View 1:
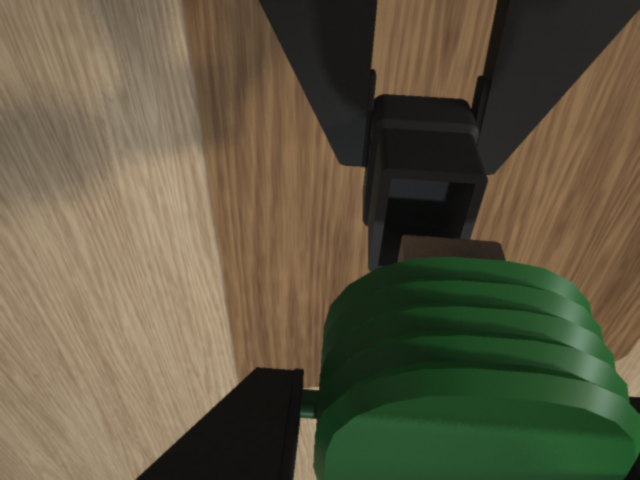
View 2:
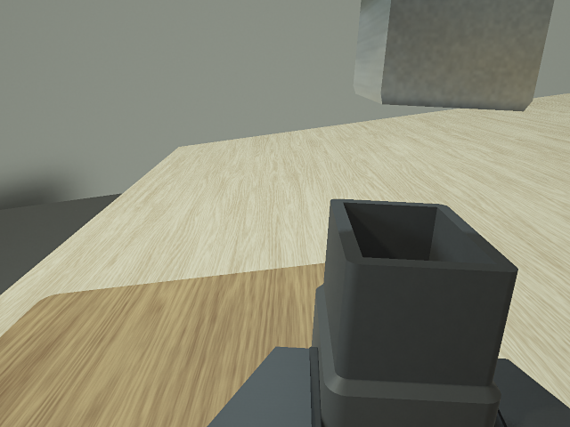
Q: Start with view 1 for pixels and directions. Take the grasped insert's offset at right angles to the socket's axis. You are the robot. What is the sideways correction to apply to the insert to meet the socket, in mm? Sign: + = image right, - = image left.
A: -1.2 mm
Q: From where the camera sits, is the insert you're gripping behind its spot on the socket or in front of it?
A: In front
